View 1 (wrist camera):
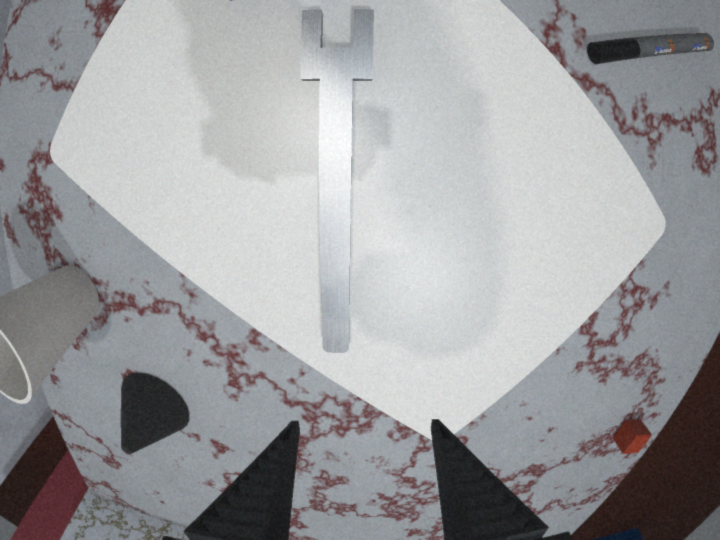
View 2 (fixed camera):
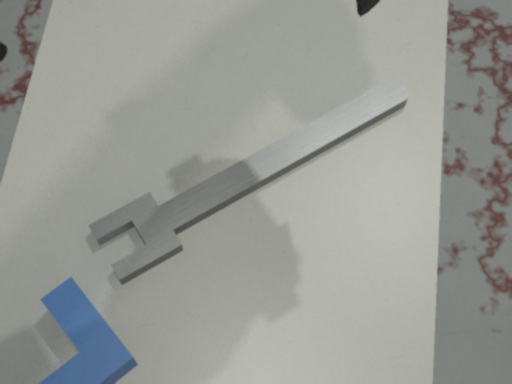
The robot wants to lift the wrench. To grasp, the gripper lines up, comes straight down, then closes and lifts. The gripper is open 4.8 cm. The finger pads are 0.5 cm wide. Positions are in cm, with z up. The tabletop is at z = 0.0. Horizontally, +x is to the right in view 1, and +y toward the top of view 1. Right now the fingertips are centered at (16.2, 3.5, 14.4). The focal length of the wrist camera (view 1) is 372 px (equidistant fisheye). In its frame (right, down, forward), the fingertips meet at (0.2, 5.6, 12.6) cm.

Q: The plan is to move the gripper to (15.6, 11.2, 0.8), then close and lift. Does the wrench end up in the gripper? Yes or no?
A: Yes

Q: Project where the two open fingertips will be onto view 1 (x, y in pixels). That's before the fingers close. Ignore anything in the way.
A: (315, 163) and (392, 161)

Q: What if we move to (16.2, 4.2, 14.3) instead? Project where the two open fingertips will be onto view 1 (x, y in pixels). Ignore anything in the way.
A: (298, 408) and (432, 407)

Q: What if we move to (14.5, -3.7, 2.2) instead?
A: (308, 372) and (373, 372)
